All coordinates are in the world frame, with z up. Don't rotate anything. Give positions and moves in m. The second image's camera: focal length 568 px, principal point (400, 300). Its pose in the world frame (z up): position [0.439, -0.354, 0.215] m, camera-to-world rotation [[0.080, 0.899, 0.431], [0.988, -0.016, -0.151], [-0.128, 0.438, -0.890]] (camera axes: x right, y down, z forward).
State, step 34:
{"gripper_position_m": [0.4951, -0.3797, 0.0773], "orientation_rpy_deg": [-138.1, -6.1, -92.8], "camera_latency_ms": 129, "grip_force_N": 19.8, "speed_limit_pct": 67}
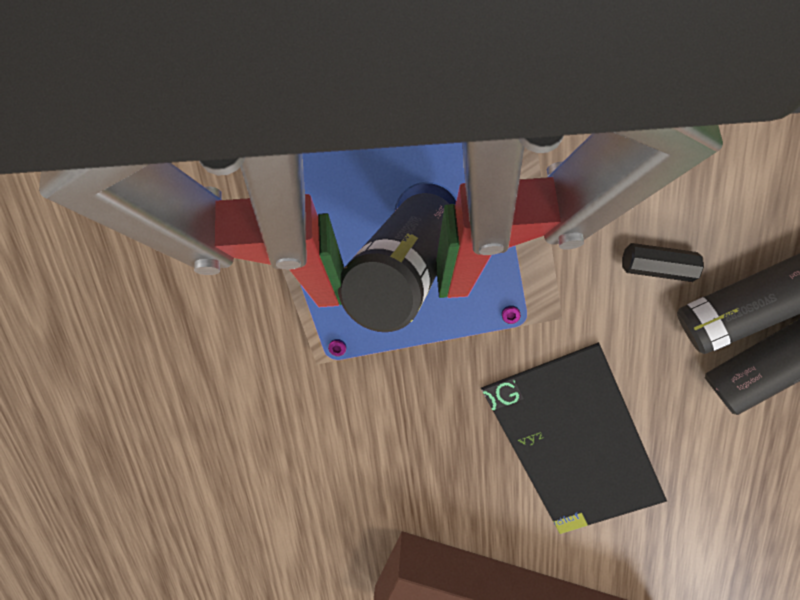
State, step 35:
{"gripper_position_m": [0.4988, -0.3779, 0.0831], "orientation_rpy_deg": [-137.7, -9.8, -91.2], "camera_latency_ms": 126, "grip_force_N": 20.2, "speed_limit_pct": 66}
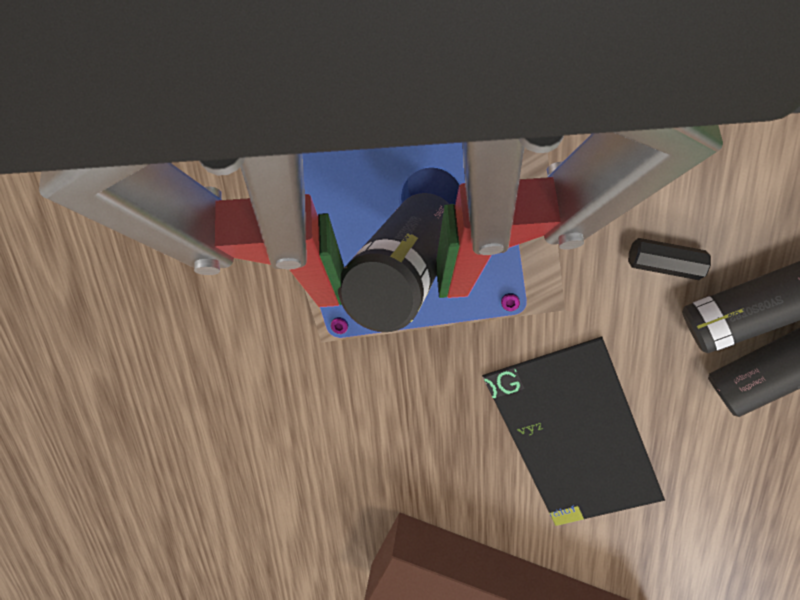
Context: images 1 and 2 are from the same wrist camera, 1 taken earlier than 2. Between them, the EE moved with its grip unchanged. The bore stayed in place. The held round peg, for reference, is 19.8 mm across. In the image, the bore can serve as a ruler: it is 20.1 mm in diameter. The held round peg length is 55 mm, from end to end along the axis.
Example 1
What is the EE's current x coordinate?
0.4988
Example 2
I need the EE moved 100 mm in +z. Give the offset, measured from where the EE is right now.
[0.0000, 0.0000, 0.1000]
